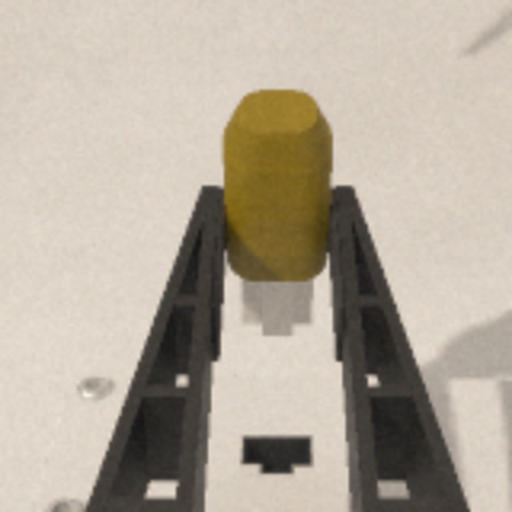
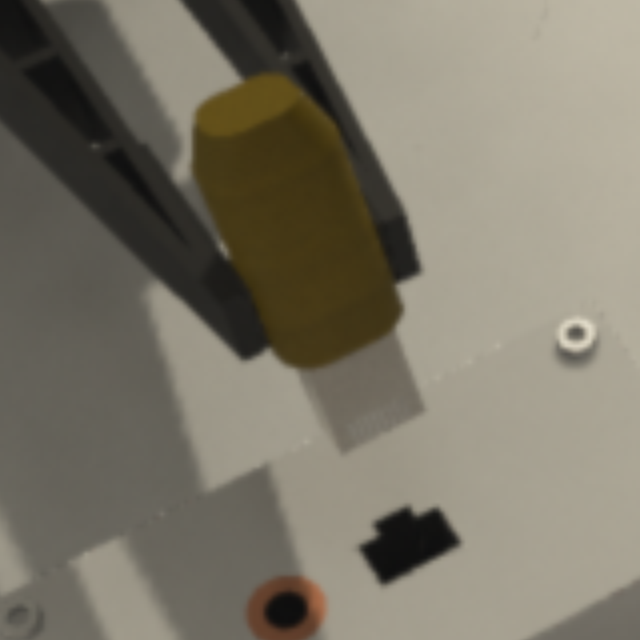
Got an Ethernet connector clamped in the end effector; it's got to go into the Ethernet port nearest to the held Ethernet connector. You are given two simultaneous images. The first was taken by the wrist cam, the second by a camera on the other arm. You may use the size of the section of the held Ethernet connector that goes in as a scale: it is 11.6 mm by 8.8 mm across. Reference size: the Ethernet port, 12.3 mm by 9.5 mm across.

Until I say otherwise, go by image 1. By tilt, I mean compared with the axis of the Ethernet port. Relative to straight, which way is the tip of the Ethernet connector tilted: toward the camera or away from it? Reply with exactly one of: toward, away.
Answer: away
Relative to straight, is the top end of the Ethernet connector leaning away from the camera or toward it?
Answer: It leans 17.5 degrees toward the camera.
